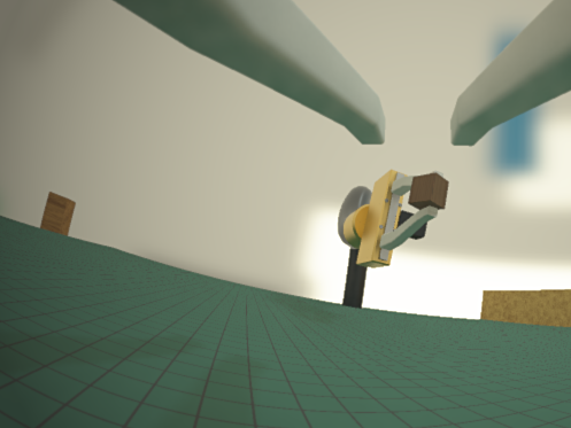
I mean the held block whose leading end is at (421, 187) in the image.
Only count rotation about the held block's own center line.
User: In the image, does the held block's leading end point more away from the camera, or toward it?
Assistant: toward
